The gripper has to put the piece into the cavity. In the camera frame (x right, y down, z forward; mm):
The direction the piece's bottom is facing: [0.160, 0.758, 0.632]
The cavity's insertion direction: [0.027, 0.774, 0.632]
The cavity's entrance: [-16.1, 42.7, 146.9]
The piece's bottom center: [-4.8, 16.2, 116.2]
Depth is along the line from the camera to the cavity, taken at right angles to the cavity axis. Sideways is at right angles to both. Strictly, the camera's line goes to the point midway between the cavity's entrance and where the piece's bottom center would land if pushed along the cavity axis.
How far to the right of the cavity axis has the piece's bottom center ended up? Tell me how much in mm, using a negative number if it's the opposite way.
+11

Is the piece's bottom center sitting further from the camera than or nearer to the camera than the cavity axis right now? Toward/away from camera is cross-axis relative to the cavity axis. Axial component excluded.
Nearer

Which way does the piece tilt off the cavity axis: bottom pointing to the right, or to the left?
Right
